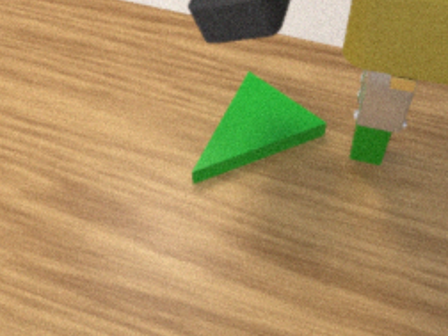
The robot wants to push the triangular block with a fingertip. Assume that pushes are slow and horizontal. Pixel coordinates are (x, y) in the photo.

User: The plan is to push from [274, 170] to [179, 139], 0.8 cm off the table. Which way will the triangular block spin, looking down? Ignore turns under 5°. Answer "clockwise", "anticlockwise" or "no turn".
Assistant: clockwise
